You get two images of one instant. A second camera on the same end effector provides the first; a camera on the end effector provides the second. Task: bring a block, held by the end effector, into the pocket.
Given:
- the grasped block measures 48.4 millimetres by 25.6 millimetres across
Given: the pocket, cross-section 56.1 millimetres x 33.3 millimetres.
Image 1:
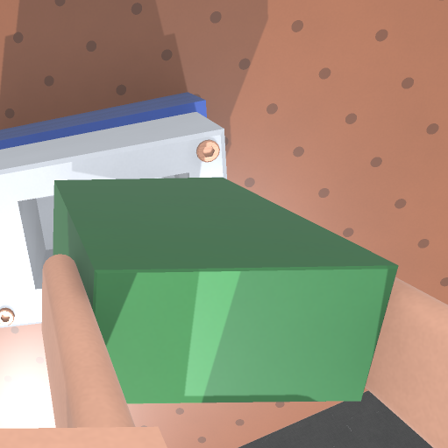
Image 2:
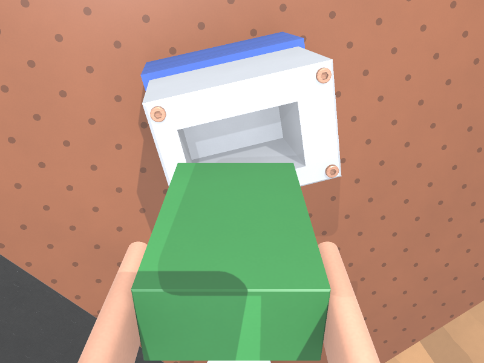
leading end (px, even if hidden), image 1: [134, 221]
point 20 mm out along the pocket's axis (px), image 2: [252, 165]
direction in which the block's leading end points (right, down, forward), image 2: [0.00, -0.46, 0.89]

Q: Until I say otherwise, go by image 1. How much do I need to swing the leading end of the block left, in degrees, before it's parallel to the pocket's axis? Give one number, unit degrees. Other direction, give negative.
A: -9
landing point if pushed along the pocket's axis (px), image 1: [131, 204]
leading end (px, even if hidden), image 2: [235, 189]

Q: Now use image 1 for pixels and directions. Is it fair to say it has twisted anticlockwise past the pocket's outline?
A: No

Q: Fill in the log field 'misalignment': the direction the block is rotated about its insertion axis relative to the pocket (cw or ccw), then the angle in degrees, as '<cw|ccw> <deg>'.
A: cw 11
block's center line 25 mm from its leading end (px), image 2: [234, 220]
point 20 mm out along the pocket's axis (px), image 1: [107, 255]

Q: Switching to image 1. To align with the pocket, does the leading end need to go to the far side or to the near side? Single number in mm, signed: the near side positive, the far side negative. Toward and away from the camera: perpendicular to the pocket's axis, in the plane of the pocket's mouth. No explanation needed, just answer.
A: -9

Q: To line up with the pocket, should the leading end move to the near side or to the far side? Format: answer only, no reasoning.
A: far side
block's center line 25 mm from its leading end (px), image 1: [156, 247]
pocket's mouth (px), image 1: [106, 235]
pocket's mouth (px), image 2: [244, 149]
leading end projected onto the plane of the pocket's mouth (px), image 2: [229, 170]
